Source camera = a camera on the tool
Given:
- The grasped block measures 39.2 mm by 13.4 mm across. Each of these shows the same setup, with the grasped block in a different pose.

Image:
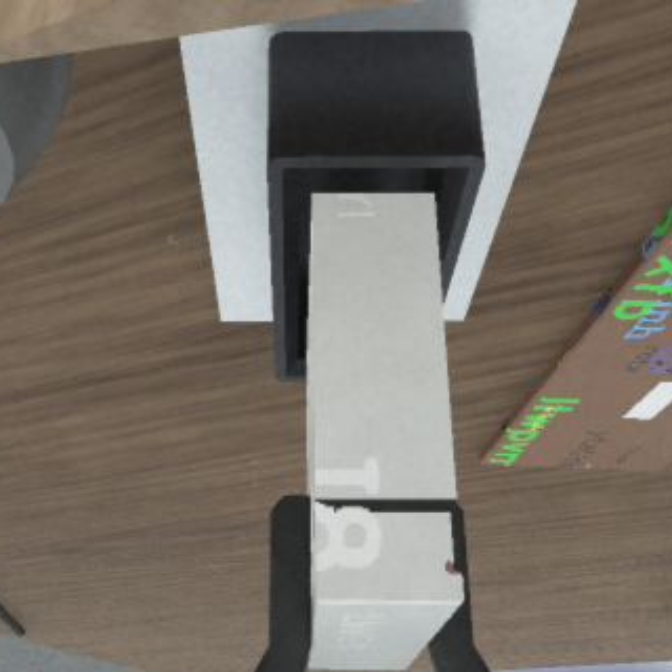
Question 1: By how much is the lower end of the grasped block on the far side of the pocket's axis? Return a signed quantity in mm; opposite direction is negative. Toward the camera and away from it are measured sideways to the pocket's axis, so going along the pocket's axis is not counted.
0.0

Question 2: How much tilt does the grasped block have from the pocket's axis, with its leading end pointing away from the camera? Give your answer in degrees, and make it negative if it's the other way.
0

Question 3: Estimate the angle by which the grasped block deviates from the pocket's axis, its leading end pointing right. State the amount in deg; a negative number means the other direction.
0

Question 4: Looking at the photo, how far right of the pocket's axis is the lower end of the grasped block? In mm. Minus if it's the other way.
0.0

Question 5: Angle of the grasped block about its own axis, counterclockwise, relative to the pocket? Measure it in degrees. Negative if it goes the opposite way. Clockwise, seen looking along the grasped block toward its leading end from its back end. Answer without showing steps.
0
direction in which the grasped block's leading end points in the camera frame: [0.01, -0.94, 0.34]

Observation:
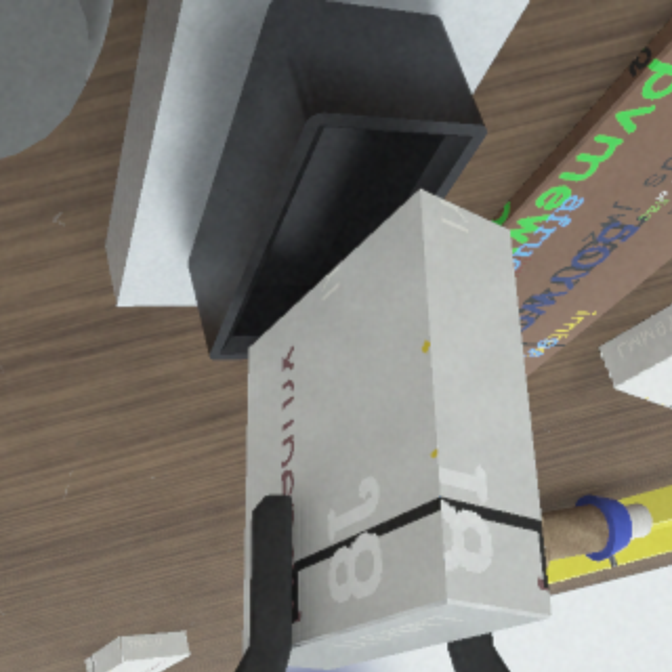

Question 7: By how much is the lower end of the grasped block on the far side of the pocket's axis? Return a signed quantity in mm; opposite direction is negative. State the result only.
-1.0

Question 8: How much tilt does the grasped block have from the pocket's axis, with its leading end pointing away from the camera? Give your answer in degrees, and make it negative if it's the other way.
+4

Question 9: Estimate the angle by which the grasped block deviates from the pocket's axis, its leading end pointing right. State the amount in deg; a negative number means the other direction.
+13

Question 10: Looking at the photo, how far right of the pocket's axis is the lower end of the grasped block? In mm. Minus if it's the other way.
+3.3

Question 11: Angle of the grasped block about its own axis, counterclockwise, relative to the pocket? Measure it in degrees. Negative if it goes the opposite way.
-13
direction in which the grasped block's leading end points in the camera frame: [0.01, -0.94, 0.34]

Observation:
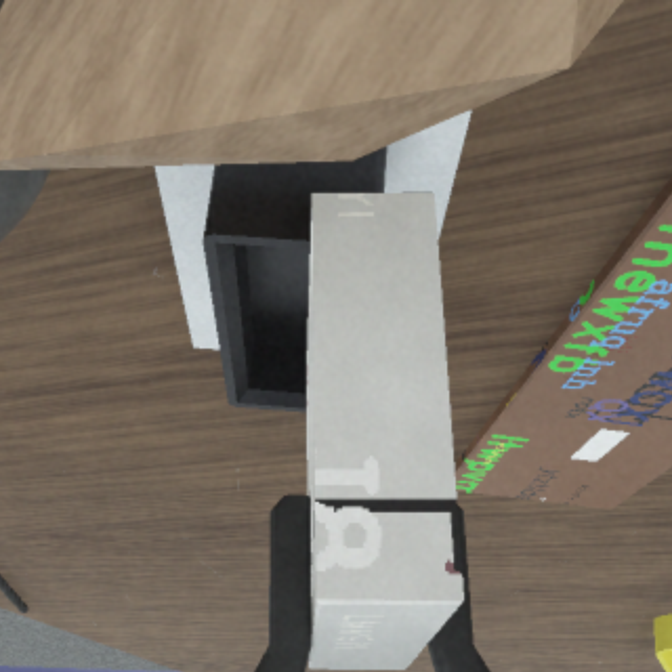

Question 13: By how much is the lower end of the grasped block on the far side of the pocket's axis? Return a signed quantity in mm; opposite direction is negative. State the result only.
-19.4

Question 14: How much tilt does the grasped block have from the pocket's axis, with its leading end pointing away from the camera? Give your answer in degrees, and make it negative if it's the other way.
0

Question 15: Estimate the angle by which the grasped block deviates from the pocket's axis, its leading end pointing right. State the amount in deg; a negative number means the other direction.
-5

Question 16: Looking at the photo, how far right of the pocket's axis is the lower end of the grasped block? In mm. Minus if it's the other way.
+9.1

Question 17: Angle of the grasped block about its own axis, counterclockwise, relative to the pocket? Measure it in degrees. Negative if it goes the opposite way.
0
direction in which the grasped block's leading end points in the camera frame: [0.01, -0.94, 0.34]
